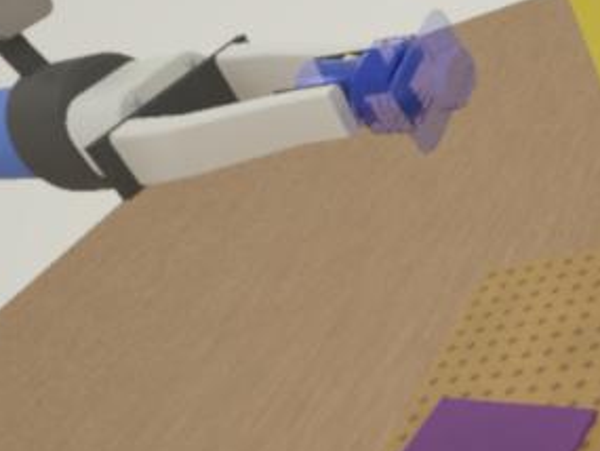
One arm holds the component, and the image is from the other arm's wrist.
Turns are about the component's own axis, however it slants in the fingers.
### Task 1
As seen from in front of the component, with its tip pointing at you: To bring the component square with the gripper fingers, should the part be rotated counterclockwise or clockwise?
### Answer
clockwise
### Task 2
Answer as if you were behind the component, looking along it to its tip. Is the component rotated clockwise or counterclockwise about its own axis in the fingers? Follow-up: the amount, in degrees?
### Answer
clockwise, 15°
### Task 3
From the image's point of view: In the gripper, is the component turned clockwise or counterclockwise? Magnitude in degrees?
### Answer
counterclockwise, 15°
